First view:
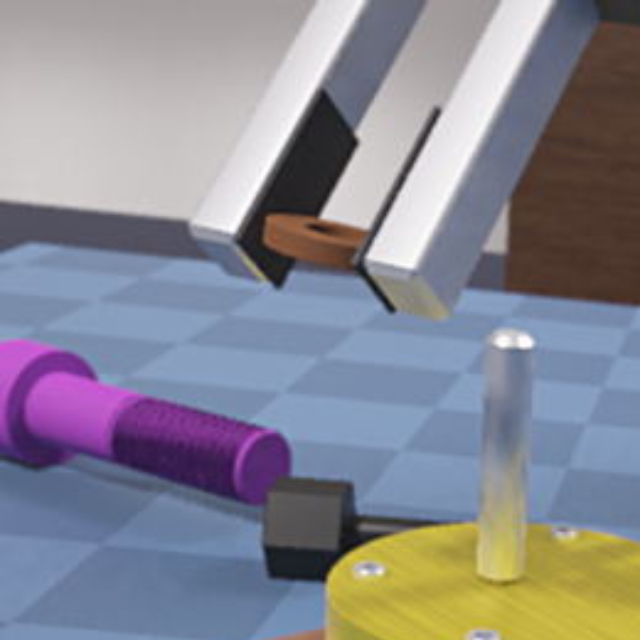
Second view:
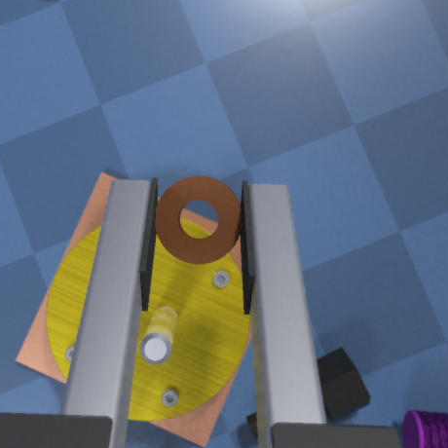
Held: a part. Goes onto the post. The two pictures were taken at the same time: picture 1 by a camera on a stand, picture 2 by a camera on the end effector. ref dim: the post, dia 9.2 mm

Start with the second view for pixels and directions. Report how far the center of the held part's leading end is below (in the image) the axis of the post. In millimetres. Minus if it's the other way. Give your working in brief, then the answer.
Leading end at (199, 218), post at (155, 349)
Gap along the axis ≈ 17.2 mm
Pushed straight on, it lands at (199, 218)
Its miss has a component of 131.3 px up in the image
Scale that way ≈ 3.45 px/mm
Offset = 131.3 / 3.45 = 38.1 mm
Final answer: -38.1
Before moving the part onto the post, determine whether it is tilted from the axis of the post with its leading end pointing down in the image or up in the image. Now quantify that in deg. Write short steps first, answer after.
Leading end at (199, 218)
10 mm back along its center line: (195, 222)
If it were straight, that would be at (199, 219)
The difference has a component of 3.9 px down in the image
At about 4.04 px/mm, that's 3.9 / 4.04 = 1.0 mm
Its rear end leans asin(1.0 / 10) = 6° that way, so its leading end points up in the image
Final answer: 6 deg up
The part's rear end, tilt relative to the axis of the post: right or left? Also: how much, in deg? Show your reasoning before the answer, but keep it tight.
Leading end at (199, 218)
10 mm back along its center line: (195, 222)
If it were straight, that would be at (199, 219)
The difference has a component of 4.4 px left
At about 4.02 px/mm, that's 4.4 / 4.02 = 1.1 mm
Its rear end leans asin(1.1 / 10) = 6° that way, so its leading end points right
Final answer: 6 deg left
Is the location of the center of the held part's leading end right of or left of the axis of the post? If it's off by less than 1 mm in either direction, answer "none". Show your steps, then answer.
Leading end at (199, 218), post at (155, 349)
Gap along the axis ≈ 17.2 mm
Pushed straight on, it lands at (199, 218)
Its miss has a component of 43.8 px right
Scale that way ≈ 3.41 px/mm
Offset = 43.8 / 3.41 = 12.8 mm
Final answer: Right
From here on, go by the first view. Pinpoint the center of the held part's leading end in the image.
(333, 255)
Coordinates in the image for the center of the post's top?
(511, 333)
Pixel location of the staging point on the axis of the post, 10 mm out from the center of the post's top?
(513, 281)
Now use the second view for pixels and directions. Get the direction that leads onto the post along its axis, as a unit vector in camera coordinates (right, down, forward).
[0.01, 0.08, 1.00]
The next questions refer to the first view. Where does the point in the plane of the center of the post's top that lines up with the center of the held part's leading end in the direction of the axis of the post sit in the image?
(332, 355)
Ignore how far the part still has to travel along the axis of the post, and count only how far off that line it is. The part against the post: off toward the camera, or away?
toward the camera
